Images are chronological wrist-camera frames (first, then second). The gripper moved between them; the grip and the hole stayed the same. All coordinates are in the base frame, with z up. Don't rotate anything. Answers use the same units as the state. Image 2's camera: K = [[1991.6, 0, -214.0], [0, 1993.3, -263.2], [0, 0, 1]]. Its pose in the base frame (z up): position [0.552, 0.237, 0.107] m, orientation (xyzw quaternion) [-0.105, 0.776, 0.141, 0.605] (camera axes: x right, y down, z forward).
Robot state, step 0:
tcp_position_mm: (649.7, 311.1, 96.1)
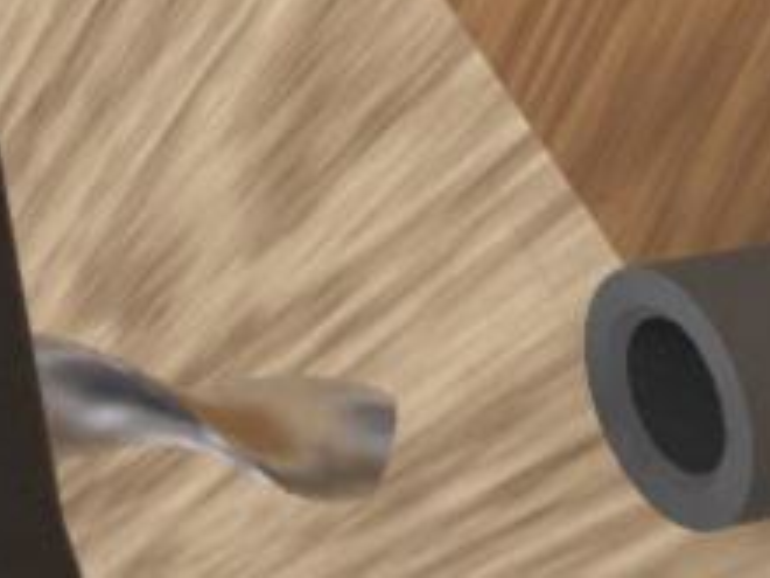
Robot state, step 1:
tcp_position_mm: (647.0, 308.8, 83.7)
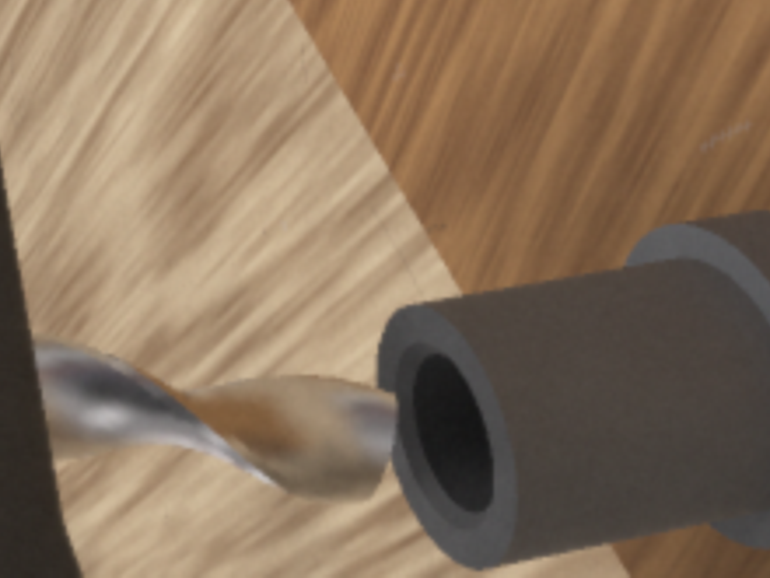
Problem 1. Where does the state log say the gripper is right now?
(647.0, 308.8, 83.7)
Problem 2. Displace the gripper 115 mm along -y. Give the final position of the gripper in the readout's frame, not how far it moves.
(647.0, 193.8, 83.7)
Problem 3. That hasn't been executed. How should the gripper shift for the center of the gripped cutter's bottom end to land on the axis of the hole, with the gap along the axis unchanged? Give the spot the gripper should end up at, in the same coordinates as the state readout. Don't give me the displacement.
(645.7, 307.5, 83.7)
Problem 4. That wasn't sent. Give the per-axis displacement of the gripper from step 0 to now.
(-2.7, -2.3, -12.4)
